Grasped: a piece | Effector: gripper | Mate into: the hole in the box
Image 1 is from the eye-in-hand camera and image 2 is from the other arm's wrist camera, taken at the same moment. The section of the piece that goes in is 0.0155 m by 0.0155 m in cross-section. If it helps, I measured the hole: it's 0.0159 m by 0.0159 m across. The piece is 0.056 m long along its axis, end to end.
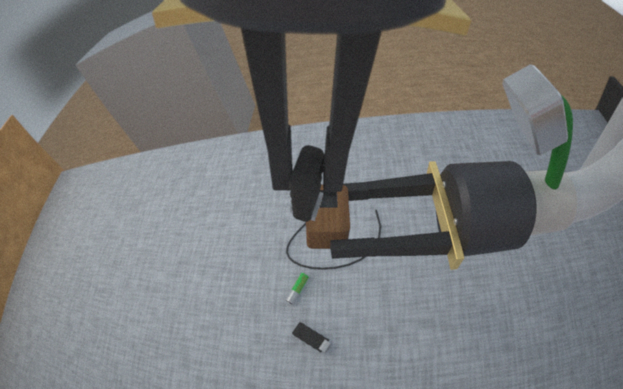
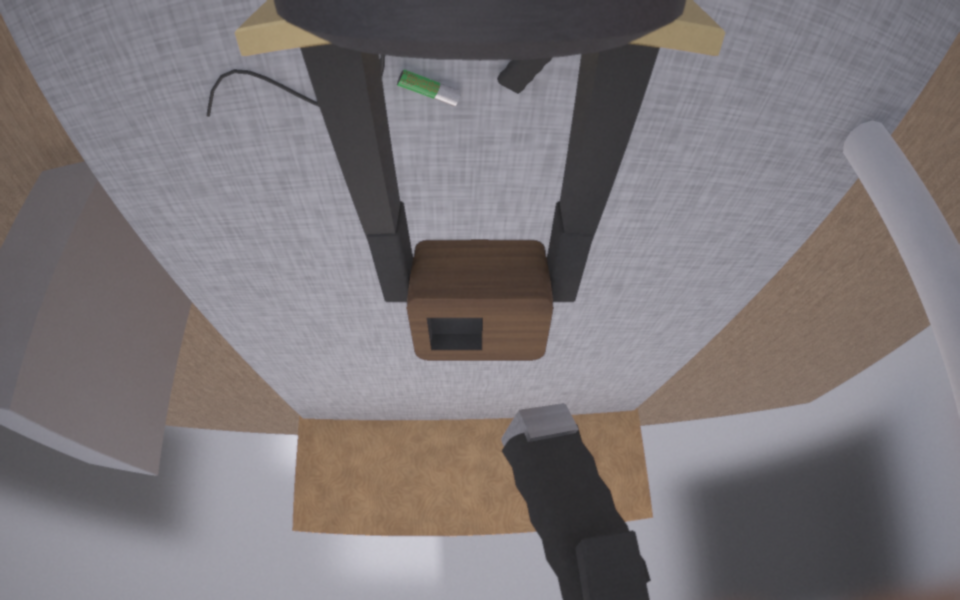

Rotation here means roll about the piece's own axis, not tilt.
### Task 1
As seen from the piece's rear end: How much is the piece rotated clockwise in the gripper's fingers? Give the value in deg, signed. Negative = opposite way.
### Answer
+17.4

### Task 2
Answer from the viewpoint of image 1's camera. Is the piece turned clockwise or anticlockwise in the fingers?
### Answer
Clockwise

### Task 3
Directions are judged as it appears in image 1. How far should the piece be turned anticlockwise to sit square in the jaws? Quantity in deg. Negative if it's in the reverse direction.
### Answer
+17.4
